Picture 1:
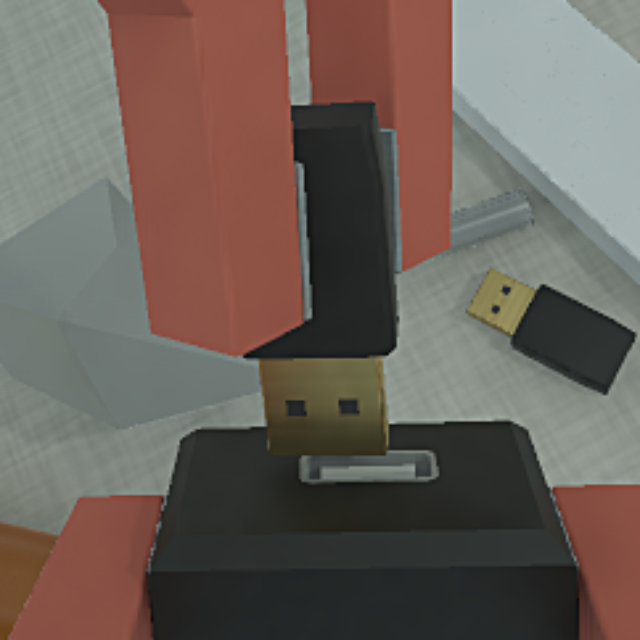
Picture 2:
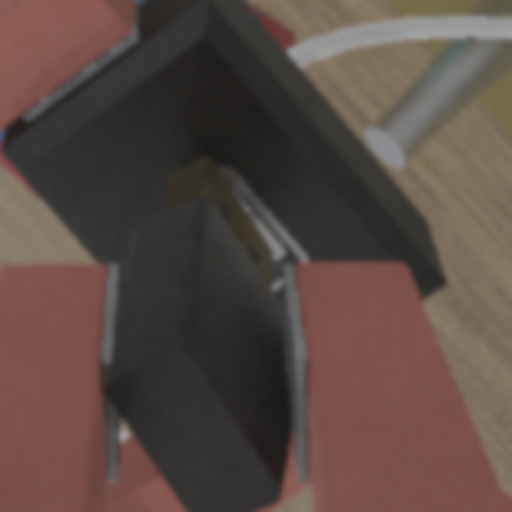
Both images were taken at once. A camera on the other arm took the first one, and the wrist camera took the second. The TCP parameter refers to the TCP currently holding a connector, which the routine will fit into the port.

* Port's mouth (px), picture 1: (368, 466)
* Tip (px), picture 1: (329, 445)
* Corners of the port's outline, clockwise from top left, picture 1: (306, 456), (428, 453), (433, 477), (305, 480)
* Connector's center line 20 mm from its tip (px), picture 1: (311, 266)
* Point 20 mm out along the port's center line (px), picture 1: (359, 281)
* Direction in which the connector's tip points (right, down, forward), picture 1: [0.11, 0.95, 0.28]
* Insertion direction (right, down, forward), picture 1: [0.07, 0.98, 0.19]
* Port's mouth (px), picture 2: (244, 230)
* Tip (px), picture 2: (222, 212)
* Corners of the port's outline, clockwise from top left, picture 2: (184, 198), (225, 169), (304, 262), (263, 291)
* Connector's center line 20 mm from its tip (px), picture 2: (208, 327)
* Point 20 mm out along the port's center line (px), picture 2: (254, 341)
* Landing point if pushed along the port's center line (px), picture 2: (222, 201)
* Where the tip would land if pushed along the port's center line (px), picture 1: (330, 466)
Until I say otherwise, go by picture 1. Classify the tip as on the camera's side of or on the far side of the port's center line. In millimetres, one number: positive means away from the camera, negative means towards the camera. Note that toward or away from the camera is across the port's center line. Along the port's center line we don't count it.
0.2
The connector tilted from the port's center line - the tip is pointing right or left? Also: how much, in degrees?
2° right
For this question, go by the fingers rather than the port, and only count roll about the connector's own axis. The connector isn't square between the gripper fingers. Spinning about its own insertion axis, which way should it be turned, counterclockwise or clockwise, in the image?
clockwise
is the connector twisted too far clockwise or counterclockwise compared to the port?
clockwise
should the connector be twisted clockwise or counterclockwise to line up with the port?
counterclockwise
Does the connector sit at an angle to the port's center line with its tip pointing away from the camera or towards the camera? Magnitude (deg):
5° away
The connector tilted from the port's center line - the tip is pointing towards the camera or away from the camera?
Away
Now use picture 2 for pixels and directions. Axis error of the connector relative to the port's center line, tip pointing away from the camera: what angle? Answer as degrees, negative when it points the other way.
-1
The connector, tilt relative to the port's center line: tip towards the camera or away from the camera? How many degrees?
1° towards
